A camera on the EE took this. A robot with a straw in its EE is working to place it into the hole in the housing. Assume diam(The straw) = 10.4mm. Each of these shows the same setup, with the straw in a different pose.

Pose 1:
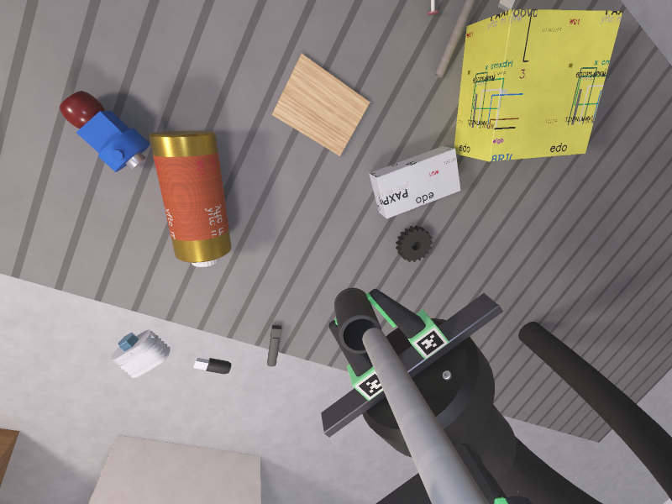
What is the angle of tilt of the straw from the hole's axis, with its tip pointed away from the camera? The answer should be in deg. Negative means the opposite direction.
6
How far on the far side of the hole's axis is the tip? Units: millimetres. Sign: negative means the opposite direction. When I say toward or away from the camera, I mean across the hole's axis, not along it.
3
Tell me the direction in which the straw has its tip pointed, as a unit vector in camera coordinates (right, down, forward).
[-0.10, -0.15, 0.98]

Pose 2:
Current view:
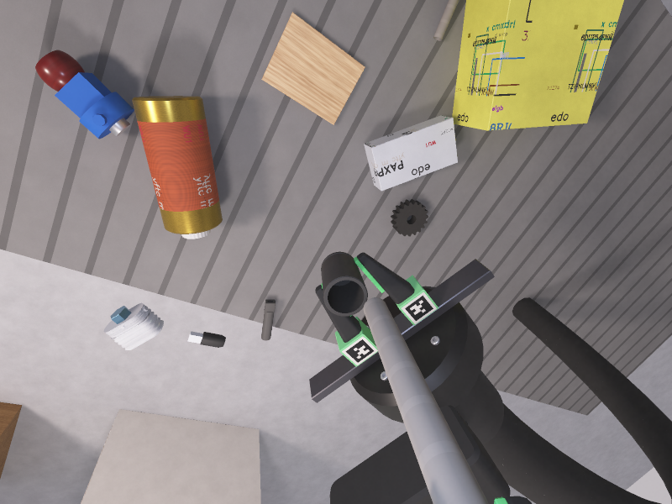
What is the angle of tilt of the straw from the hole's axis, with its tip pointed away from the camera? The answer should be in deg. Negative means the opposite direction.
0
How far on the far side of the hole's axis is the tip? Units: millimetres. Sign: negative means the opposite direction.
8
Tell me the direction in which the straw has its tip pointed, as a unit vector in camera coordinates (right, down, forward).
[-0.10, -0.32, 0.94]

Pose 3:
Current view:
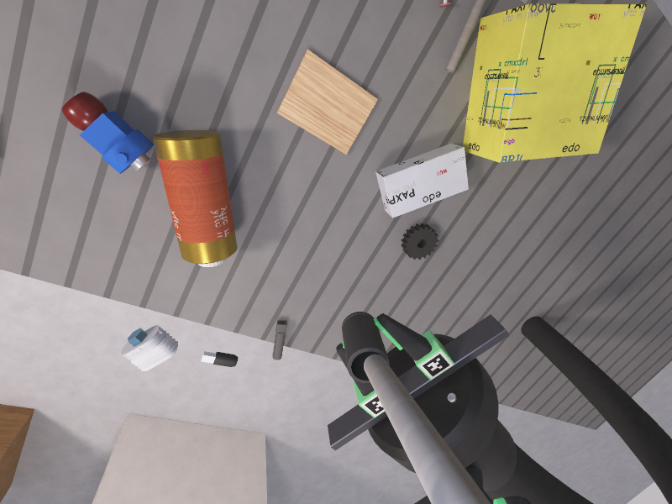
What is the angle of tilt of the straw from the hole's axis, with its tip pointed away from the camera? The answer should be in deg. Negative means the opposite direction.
18
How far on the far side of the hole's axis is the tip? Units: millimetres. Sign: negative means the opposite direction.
-1
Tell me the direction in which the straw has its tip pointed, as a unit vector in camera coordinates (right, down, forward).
[-0.09, 0.00, 1.00]
